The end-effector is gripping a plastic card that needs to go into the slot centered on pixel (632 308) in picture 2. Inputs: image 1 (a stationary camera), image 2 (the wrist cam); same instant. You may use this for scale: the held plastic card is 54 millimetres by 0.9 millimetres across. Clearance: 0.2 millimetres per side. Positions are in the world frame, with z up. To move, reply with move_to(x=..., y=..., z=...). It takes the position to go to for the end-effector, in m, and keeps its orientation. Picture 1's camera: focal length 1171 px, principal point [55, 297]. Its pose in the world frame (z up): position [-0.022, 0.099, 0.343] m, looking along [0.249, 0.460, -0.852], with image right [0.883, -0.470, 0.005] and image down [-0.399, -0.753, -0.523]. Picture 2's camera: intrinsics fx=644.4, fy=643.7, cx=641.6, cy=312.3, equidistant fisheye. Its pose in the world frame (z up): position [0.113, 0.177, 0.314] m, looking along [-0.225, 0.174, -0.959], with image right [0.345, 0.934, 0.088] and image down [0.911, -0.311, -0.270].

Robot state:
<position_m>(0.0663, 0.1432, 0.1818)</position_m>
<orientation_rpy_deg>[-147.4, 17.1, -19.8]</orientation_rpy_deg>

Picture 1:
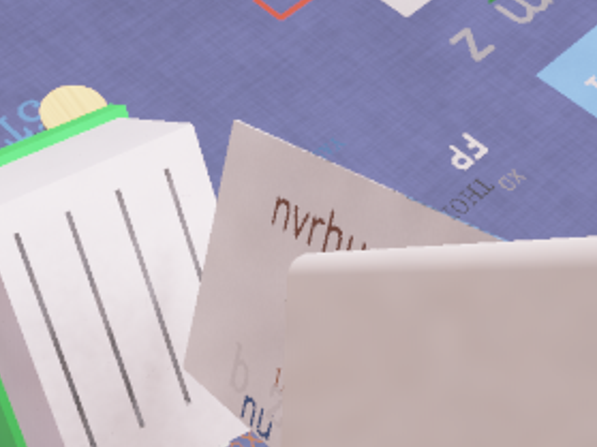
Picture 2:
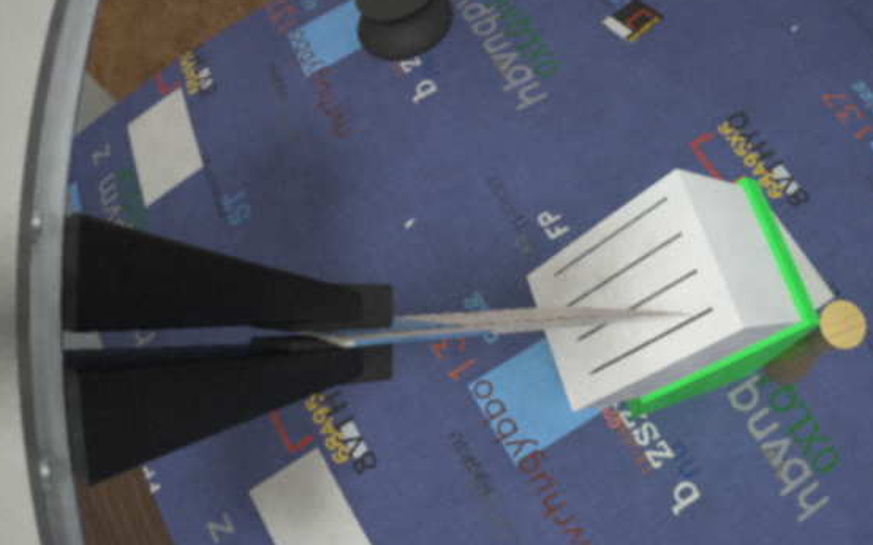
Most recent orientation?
[-147.4, 17.1, -19.8]

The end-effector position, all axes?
(0.0663, 0.1432, 0.1818)
